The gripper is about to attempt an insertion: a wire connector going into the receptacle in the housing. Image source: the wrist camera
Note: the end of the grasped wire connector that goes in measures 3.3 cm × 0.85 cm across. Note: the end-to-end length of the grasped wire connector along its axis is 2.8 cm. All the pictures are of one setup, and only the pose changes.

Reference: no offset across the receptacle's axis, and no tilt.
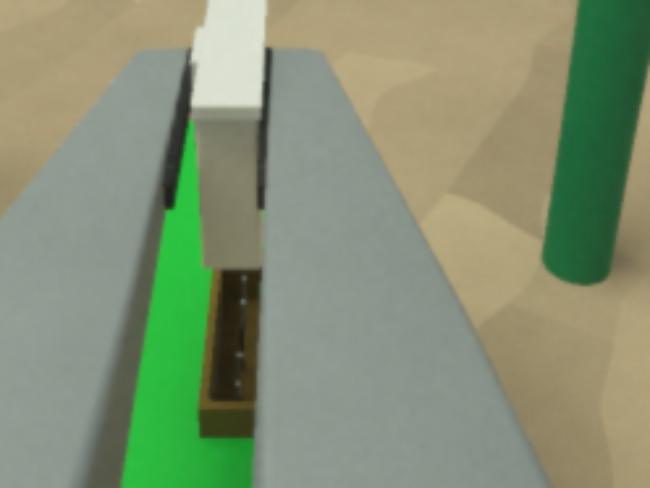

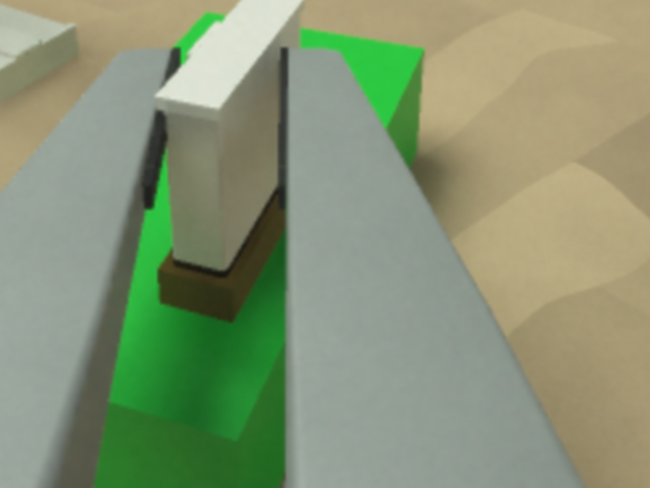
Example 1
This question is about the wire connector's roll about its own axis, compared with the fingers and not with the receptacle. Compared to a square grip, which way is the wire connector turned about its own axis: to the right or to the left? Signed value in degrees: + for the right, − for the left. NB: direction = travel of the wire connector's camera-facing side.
-19.4
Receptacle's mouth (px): (241, 203)

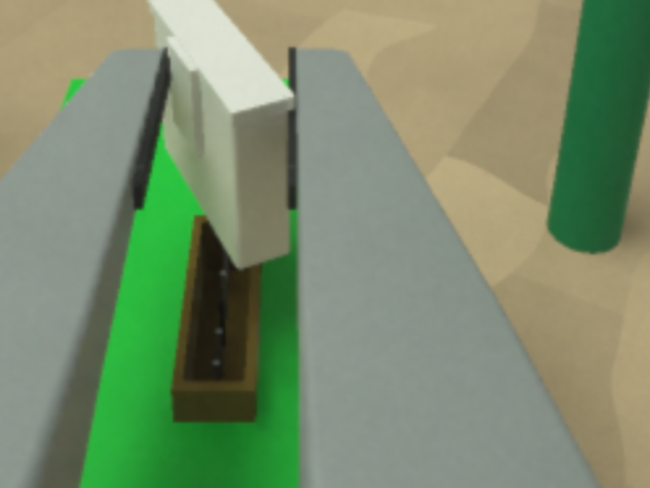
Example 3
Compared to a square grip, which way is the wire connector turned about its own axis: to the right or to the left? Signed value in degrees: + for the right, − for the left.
25.3
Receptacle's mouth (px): (221, 293)

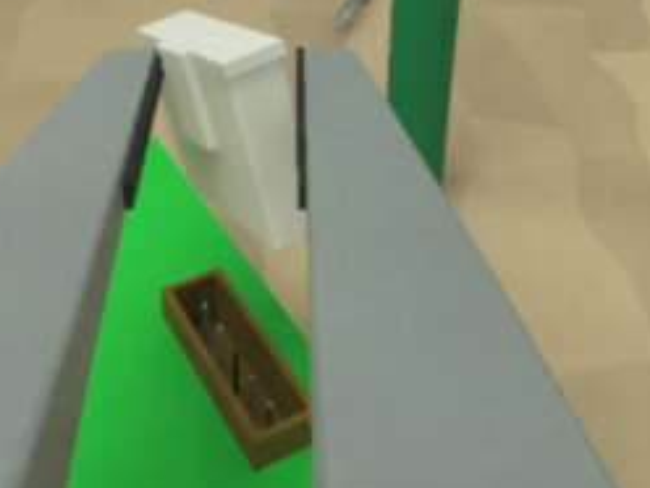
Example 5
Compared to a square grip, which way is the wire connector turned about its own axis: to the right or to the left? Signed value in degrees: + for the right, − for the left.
28.4
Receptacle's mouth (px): (235, 345)

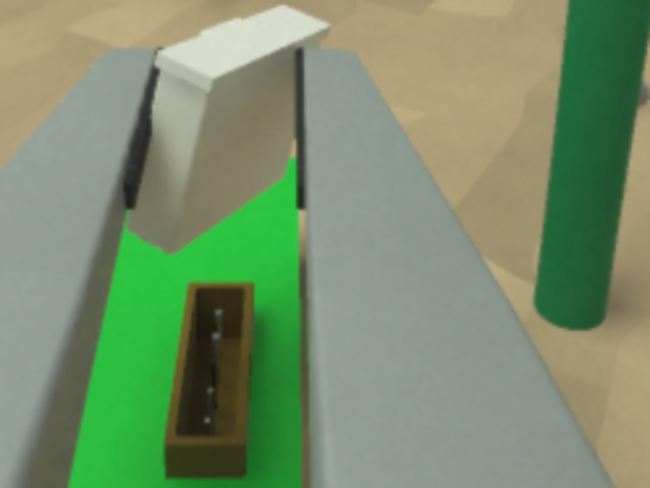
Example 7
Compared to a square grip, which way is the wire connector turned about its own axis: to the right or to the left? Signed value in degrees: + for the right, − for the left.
-29.2
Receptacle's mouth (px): (213, 354)

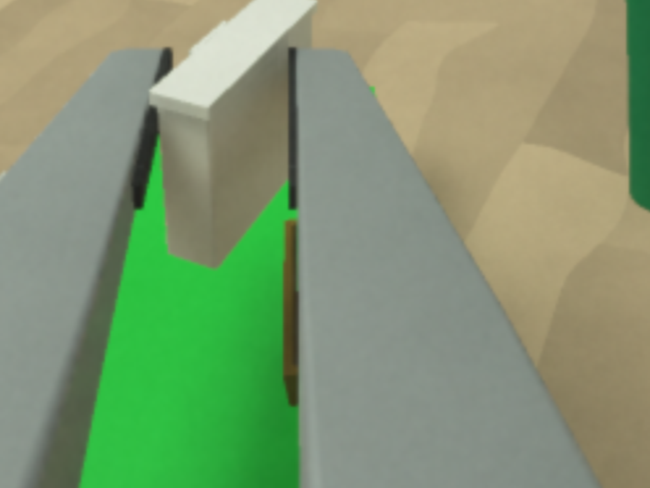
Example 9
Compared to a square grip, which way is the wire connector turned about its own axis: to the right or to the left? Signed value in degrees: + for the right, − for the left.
-25.5
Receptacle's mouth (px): (318, 285)

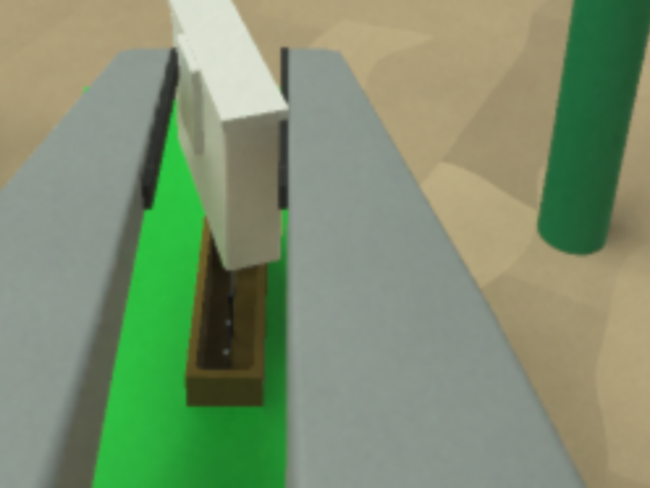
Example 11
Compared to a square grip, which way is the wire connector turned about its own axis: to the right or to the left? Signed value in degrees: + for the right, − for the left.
18.0
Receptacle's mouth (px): (230, 288)

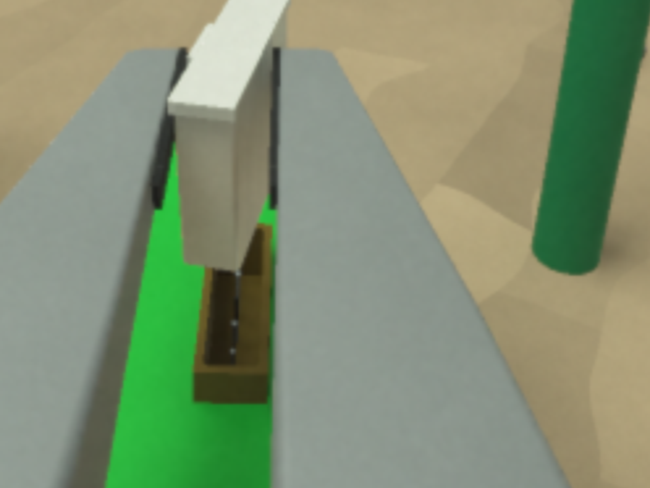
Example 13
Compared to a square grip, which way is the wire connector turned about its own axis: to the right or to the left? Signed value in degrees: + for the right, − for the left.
-12.1
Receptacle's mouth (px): (236, 290)
